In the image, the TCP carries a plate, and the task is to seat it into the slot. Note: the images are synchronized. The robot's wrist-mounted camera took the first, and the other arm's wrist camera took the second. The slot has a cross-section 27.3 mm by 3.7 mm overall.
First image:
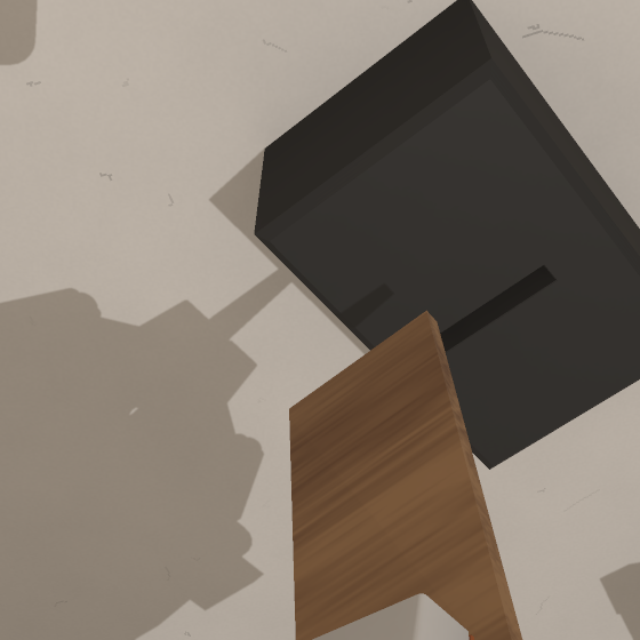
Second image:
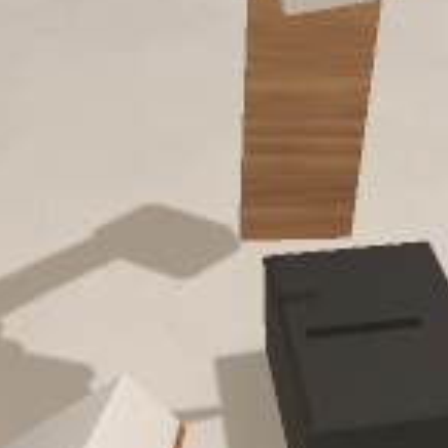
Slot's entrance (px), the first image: [481, 318]
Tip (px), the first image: [361, 365]
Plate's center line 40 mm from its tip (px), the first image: [388, 556]
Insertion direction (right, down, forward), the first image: [-0.07, -0.55, 0.83]
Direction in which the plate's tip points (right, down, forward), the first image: [-0.12, -0.51, 0.85]
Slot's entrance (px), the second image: [363, 327]
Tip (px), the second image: [295, 237]
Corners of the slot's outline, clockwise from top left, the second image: [305, 328], [417, 316], [421, 326], [308, 338]
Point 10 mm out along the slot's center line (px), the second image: [366, 293]
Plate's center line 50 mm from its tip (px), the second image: [312, 26]
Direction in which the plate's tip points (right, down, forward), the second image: [-0.09, 0.78, 0.62]
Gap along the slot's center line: 17.0 mm
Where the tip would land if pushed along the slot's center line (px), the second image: [295, 294]
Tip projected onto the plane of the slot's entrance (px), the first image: [359, 303]

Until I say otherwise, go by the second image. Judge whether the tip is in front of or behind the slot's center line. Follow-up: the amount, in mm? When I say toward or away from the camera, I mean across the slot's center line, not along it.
Behind, 11.9 mm

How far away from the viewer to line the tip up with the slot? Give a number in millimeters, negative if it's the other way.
-11.9

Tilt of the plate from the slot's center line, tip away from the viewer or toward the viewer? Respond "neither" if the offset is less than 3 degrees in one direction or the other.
neither

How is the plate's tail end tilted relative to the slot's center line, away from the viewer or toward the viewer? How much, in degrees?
Away, 1 degree

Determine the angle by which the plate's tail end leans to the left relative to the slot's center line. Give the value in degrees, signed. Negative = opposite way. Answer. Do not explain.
-4

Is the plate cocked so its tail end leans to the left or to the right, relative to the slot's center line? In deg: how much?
Right, 4 degrees

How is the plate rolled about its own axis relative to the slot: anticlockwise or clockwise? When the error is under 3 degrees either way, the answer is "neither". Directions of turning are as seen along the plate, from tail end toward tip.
neither

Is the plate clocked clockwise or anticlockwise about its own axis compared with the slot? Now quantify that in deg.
0 degrees

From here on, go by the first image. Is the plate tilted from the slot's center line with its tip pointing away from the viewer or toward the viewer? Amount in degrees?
Away, 2 degrees
